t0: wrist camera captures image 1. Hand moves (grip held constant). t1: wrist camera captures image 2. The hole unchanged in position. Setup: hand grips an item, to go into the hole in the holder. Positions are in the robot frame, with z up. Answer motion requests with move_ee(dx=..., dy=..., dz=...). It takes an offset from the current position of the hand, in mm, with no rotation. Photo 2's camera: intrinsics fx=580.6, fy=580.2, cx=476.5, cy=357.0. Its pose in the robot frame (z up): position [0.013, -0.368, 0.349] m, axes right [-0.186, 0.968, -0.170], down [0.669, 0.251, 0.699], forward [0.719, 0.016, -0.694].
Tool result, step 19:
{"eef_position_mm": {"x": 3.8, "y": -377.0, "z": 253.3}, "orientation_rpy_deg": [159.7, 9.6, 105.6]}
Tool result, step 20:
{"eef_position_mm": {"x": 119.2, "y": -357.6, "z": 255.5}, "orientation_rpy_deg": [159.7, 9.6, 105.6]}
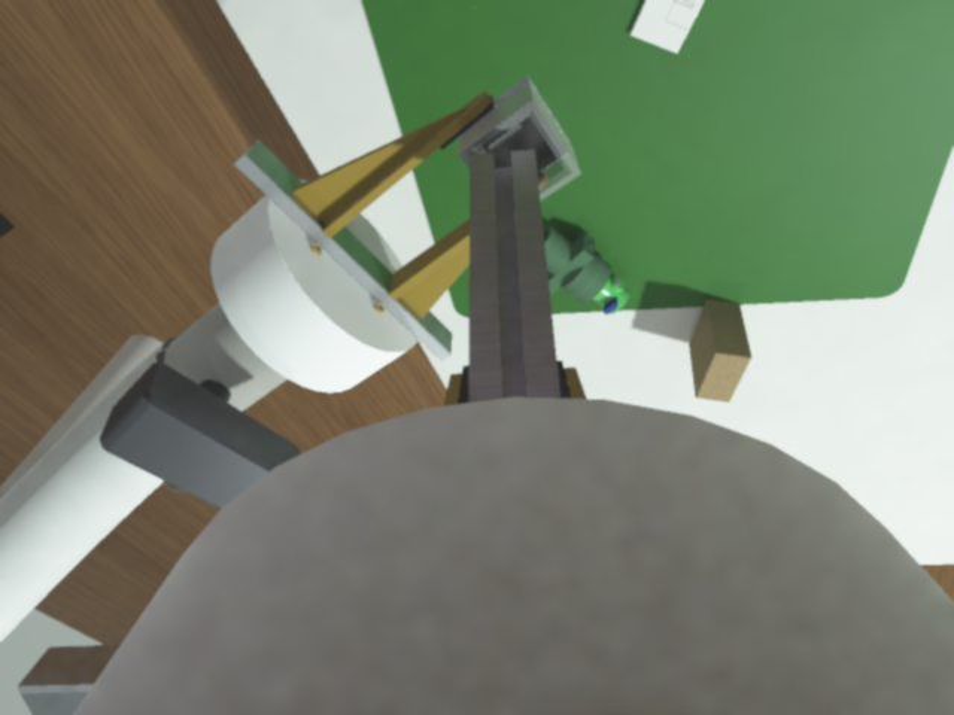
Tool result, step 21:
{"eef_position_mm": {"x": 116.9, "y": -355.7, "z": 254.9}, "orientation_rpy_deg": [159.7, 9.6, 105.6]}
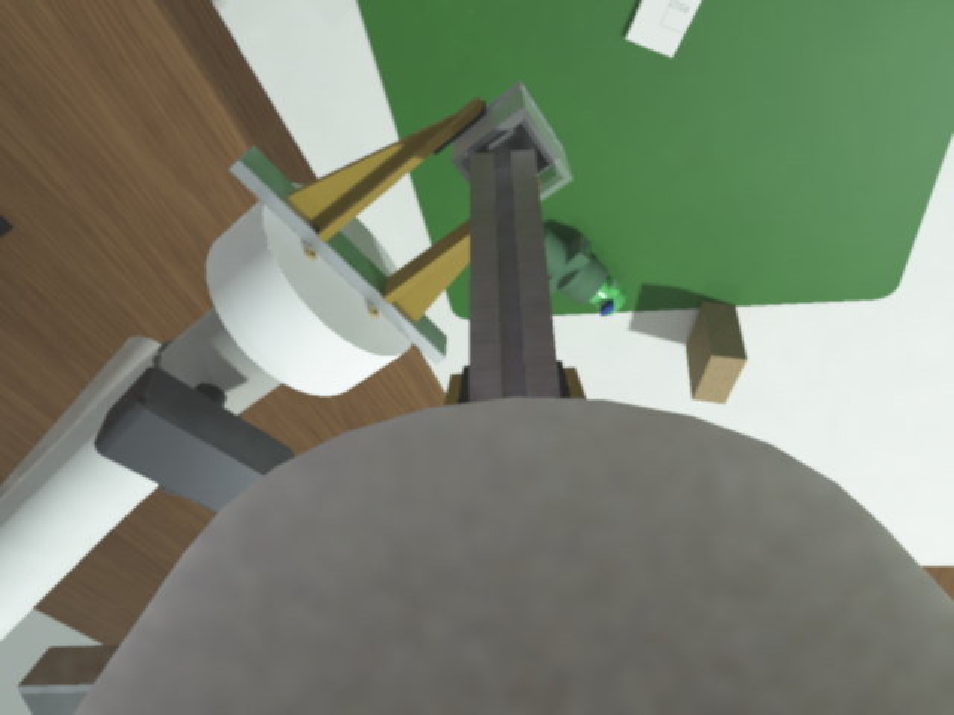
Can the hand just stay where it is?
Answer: move_ee(dx=0.0, dy=0.0, dz=0.0)
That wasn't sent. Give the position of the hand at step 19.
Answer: {"x": 3.8, "y": -377.0, "z": 253.3}
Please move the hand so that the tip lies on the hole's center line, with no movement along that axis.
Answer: move_ee(dx=-2.1, dy=2.4, dz=-0.6)
